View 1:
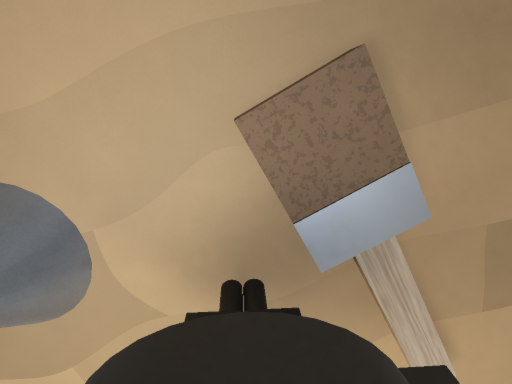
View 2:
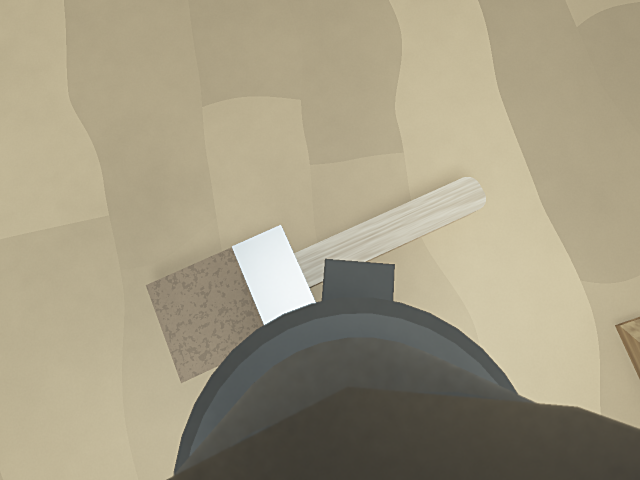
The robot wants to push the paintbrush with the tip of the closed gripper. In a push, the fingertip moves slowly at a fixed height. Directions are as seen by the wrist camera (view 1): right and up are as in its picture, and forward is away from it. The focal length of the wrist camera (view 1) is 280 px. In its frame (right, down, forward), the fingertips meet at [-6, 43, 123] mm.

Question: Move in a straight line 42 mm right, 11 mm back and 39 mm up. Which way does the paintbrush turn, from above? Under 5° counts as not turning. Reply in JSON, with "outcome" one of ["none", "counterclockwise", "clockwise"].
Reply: {"outcome": "clockwise"}
